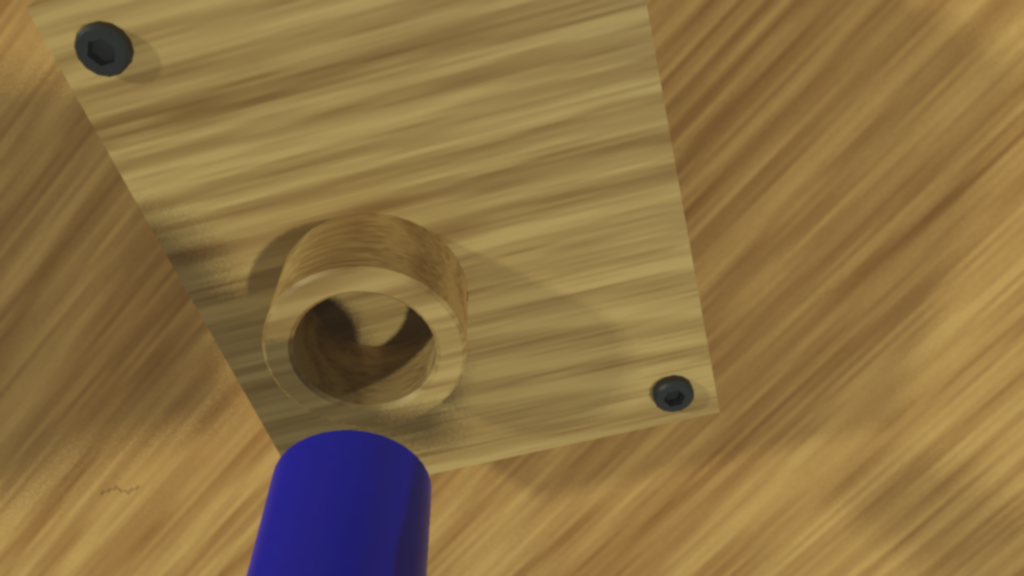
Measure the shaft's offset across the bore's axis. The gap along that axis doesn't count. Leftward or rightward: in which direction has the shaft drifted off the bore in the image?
Rightward

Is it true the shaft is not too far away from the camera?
No

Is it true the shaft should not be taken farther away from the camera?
Yes

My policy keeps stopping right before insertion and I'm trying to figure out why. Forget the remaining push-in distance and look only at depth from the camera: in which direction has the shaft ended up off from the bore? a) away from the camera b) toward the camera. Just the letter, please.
a
